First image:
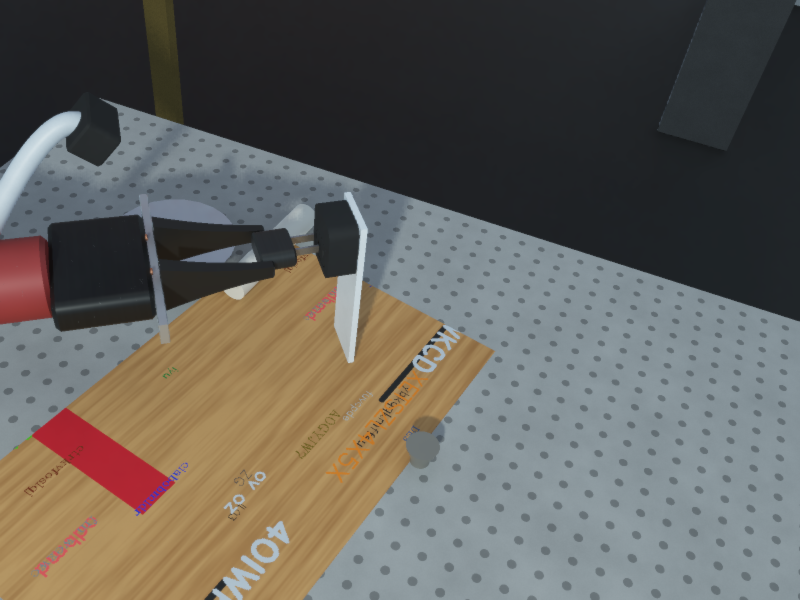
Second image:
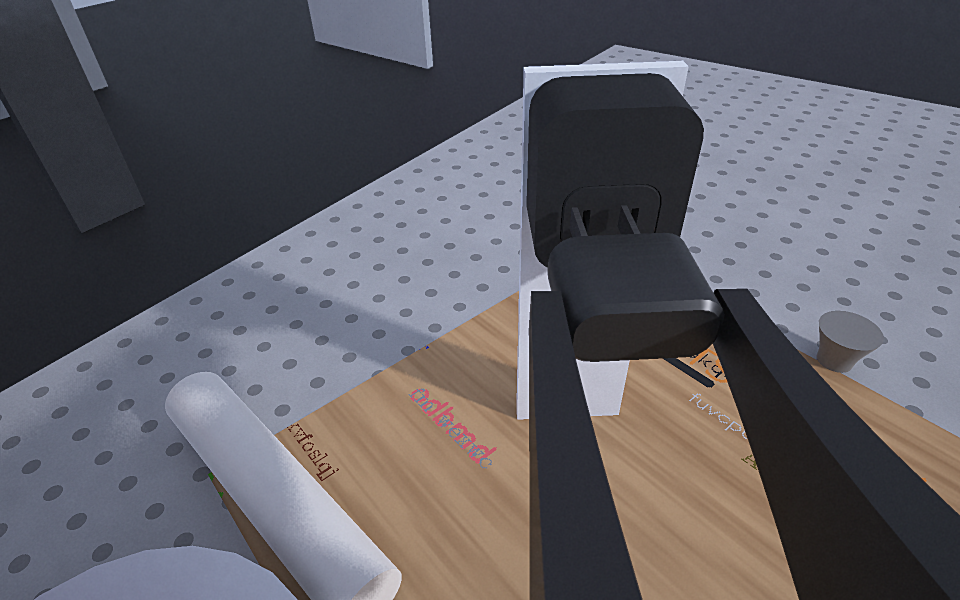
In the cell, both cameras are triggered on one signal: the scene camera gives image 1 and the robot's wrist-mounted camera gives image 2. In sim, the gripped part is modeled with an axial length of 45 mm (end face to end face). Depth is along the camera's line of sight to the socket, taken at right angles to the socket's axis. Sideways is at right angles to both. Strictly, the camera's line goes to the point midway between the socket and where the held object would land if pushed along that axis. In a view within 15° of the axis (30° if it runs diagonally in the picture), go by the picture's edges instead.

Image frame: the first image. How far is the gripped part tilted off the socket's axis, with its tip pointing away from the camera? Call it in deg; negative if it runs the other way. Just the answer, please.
1
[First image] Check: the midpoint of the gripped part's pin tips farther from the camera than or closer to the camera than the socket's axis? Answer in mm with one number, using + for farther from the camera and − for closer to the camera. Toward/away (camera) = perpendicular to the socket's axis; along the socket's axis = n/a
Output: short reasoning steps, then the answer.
The first image: tip at (316, 242), socket at (320, 248)
The second image: tip at (597, 216), socket at (609, 220)
Let g be the gap along the axis, d the offset away from the first image's camera, and s the offset downward in the first image
s ≈ -4.7 mm
In the first image it looks 2.3 mm out along the axis: 0.98 g + 0.22 d = 2.3
In the second image it looks -2.5 mm across the axis (right is positive): -0.94 d + 0.33 s = -2.5
Solving: g = 2.1 mm, d = 1.0 mm
=> 1.0
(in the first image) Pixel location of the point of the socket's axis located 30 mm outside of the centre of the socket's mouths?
(279, 254)
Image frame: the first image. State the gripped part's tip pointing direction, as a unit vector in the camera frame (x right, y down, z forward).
[0.93, -0.18, 0.31]
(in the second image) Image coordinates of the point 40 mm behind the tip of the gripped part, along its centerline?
(639, 321)
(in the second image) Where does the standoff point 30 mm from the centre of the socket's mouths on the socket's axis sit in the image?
(637, 292)
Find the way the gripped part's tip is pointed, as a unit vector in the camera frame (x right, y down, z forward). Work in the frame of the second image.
[-0.06, -0.65, 0.76]
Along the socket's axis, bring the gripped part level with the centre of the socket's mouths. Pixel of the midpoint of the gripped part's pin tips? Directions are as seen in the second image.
(596, 211)
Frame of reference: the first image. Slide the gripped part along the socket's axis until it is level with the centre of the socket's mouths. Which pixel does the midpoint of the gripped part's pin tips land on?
(319, 242)
